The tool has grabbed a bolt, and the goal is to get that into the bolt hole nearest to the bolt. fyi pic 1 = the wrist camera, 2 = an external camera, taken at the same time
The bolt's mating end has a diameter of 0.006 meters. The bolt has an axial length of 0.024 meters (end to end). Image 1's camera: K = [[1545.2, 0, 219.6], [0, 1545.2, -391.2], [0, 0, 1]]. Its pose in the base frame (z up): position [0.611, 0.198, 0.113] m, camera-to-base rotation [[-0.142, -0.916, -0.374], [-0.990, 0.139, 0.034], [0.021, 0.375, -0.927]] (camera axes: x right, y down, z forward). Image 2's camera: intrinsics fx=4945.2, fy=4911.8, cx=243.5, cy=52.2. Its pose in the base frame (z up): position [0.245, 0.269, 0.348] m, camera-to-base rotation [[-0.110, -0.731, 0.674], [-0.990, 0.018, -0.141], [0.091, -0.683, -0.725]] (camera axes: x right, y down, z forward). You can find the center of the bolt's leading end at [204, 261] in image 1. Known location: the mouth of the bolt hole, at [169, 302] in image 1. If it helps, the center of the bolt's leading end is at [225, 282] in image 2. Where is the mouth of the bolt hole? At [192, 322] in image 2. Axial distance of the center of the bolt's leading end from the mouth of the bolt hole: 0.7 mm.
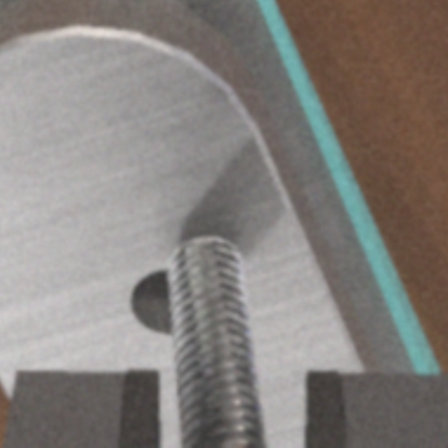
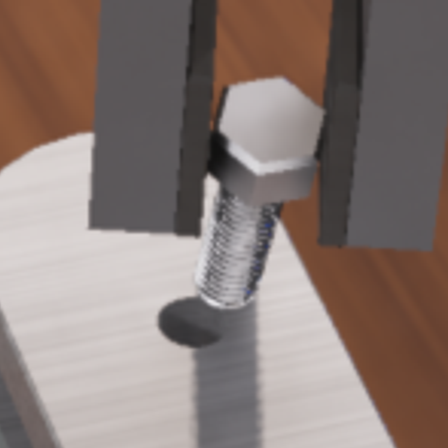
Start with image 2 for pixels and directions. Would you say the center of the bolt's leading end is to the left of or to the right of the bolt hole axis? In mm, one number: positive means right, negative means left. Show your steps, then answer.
Leading end at [225, 282], bolt hole at [192, 322]
Gap along the axis ≈ 0.7 mm
Pushed straight in, it lands at [225, 288]
Its miss has a component of 30.2 px right
Scale that way ≈ 11.51 px/mm
Offset = 30.2 / 11.51 = 2.6 mm
Answer: 2.6

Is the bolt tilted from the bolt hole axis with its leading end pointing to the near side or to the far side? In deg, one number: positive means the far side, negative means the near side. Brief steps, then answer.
Leading end at [225, 282]
20 mm back along its center line: [263, 148]
If it were straight, that would be at [240, 115]
The difference has a component of 27.4 px to the near side
At about 8.02 px/mm, that's 27.4 / 8.02 = 3.4 mm
Its tail end leans asin(3.4 / 20) = 10° that way, so its leading end points to the far side
Answer: 10

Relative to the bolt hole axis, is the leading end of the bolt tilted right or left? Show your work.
Leading end at [225, 282]
20 mm back along its center line: [263, 148]
If it were straight, that would be at [240, 115]
The difference has a component of 26.3 px right
At about 11.88 px/mm, that's 26.3 / 11.88 = 2.2 mm
Its tail end leans asin(2.2 / 20) = 6° that way, so its leading end points left
Answer: left

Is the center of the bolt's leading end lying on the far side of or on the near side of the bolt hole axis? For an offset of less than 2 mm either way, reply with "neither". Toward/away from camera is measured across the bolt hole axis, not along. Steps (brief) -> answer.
Image 2: leading end at [225, 282], bolt hole at [192, 322]
Image 1: leading end at [204, 261], bolt hole at [169, 302]
Let g be the gap along the axis, d the offset away from image 2's camera, and s the offset to the right in image 2
s ≈ 2.6 mm
In image 2 it looks 3.7 mm out along the axis: 0.71 g + 0.71 d = 3.7
In image 1 it looks -3.0 mm out along the axis: 0.66 g - 0.75 d - 0.02 s = -3.0
Solving: g = 0.7 mm, d = 4.5 mm
Answer: far side

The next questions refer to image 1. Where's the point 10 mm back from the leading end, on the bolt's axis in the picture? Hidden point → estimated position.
[216, 378]

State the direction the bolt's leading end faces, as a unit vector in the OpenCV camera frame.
[-0.10, -0.46, 0.88]

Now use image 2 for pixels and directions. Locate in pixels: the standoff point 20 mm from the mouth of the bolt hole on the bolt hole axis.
[205, 155]

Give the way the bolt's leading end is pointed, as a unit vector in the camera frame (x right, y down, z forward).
[-0.16, 0.60, 0.78]

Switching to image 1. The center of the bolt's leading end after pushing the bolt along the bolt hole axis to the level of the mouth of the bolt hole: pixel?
[204, 255]
